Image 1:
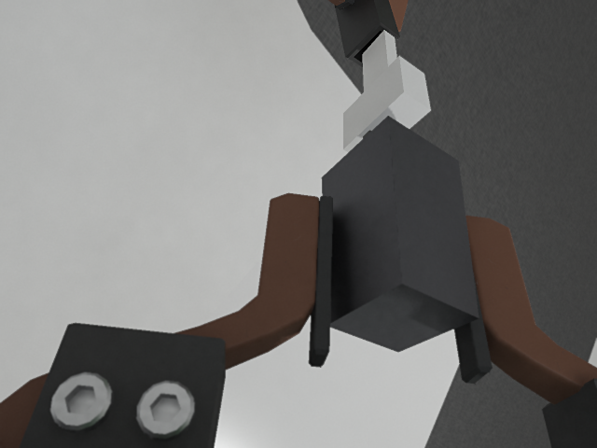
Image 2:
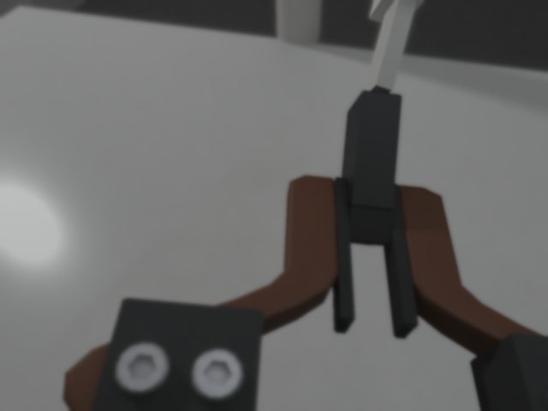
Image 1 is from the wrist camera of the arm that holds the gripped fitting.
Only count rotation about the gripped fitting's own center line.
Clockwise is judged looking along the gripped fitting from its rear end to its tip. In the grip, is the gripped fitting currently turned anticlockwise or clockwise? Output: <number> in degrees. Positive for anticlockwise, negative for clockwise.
-27
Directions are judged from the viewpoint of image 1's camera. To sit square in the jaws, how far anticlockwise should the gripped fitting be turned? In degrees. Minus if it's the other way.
27
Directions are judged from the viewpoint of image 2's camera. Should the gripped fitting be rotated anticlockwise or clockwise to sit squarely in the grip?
Clockwise
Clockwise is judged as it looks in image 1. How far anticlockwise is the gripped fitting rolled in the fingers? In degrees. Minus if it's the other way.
-27
